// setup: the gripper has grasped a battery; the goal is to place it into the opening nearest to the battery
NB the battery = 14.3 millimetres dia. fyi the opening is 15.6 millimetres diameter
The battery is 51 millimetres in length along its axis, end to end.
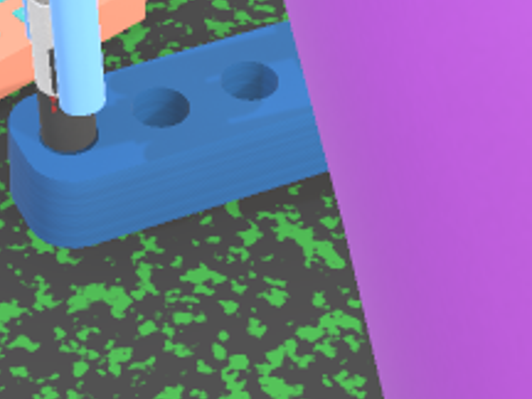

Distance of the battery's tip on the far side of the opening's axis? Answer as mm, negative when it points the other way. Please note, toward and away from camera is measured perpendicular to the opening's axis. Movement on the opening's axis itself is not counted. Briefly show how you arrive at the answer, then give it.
Leading end at [68, 133], opening at [68, 134]
Gap along the axis ≈ 0.6 mm
Pushed straight in, it lands at [69, 135]
Its miss has a component of 0.5 px towards the camera
Scale that way ≈ 2.64 px/mm
Offset = 0.5 / 2.64 = 0.2 mm
Final answer: -0.2
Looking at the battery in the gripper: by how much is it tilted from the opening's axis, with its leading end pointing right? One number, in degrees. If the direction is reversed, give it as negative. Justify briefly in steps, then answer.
Leading end at [68, 133]
10 mm back along its center line: [66, 105]
If it were straight, that would be at [68, 104]
The difference has a component of 2.6 px left
At about 3.92 px/mm, that's 2.6 / 3.92 = 0.7 mm
Its top leans asin(0.7 / 10) = 4° that way, so its leading end points right
Final answer: 4
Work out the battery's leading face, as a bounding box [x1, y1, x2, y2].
[41, 114, 96, 153]
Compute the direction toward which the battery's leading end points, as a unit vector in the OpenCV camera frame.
[0.07, 0.77, 0.63]
